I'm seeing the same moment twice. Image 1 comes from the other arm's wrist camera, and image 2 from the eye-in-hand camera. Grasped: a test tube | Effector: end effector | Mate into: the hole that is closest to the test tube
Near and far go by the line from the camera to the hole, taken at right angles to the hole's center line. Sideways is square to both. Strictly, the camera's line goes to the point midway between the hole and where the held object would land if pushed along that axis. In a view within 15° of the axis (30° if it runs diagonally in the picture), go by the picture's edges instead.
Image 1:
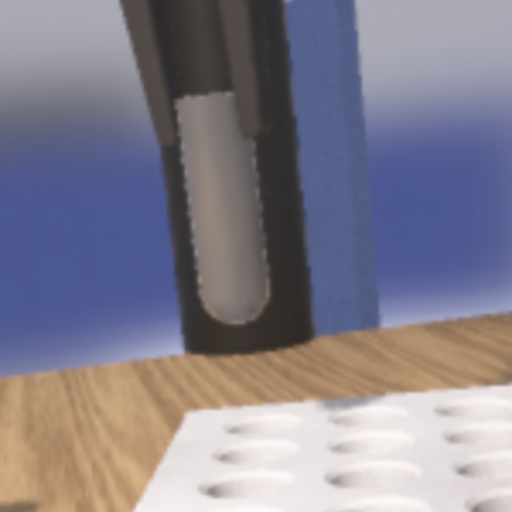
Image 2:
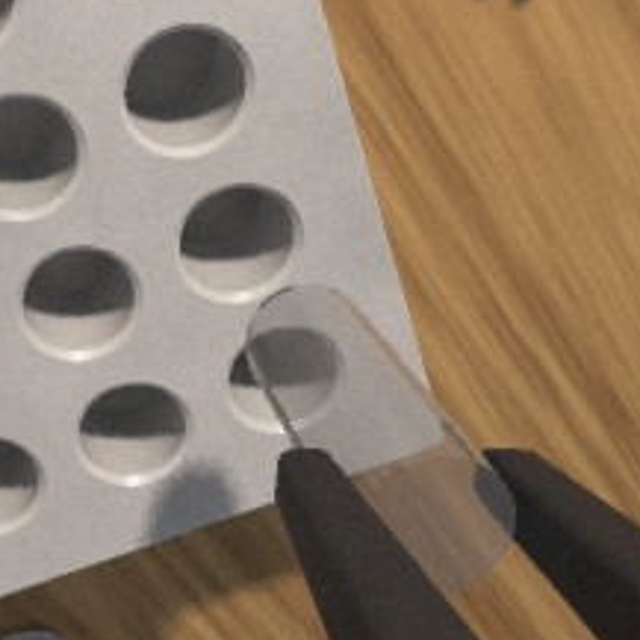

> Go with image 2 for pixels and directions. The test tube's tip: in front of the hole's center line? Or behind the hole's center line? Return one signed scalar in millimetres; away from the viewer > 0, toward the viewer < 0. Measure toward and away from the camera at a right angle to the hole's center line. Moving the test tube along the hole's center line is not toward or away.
-2
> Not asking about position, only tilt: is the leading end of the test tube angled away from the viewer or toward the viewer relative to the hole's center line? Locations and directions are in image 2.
Away
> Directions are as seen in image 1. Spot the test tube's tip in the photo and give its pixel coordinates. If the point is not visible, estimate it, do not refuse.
[238, 322]
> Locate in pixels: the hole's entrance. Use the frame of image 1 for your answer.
[255, 451]
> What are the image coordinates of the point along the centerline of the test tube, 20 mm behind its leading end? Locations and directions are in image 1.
[227, 226]
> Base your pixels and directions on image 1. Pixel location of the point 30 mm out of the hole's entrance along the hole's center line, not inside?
[240, 312]
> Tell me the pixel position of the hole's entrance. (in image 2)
[238, 244]
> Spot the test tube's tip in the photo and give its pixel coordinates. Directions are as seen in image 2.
[292, 320]
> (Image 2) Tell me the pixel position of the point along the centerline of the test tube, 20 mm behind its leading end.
[342, 394]
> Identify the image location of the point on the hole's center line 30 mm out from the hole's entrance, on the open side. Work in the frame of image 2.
[296, 340]
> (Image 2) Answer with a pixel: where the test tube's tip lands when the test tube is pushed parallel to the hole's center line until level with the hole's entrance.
[238, 232]
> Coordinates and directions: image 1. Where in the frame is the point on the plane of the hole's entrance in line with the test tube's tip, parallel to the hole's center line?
[252, 453]
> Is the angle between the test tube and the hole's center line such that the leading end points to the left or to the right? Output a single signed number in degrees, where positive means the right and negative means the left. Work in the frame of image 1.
0.9
